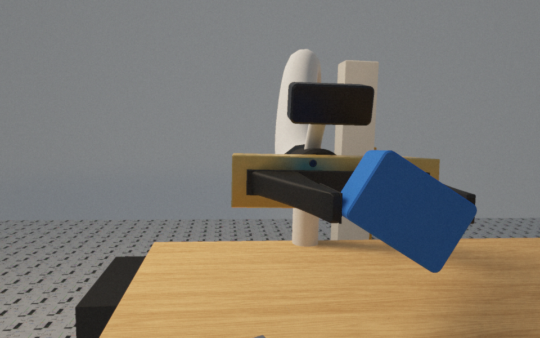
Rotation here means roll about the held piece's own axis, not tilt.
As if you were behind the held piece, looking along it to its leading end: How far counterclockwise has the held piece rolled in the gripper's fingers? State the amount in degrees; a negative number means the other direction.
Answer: +31

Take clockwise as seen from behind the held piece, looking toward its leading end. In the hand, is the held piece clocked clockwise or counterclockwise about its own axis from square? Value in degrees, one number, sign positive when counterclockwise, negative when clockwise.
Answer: +31

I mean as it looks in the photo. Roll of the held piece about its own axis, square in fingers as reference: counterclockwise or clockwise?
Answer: Clockwise
